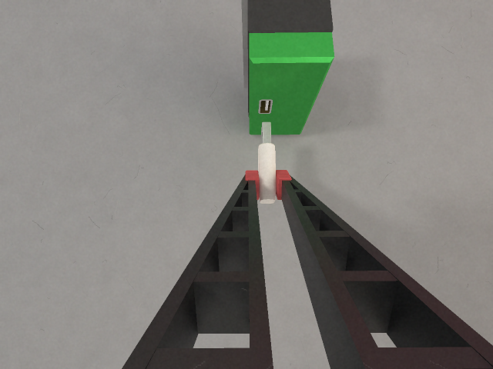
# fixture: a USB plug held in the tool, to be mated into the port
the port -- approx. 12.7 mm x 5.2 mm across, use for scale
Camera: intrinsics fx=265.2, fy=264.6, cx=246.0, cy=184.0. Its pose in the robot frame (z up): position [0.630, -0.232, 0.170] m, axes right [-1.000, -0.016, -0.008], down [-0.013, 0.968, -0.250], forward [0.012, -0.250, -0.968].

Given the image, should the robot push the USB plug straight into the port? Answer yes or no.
Yes. It's lined up and straight, so push it straight in.
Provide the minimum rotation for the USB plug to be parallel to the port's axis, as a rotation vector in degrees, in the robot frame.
[0, 0, 0]
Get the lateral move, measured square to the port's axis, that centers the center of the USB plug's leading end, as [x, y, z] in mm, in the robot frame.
[0.0, 0.0, 0.3]
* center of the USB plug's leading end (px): (265, 127)
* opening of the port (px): (265, 107)
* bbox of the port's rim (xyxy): [260, 100, 271, 113]
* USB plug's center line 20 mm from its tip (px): (266, 162)
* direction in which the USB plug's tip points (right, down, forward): [0.00, -0.97, 0.25]
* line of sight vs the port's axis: 59°
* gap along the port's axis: 11.9 mm
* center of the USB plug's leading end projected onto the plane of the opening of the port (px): (265, 107)
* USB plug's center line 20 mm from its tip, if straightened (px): (266, 162)
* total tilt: 0°
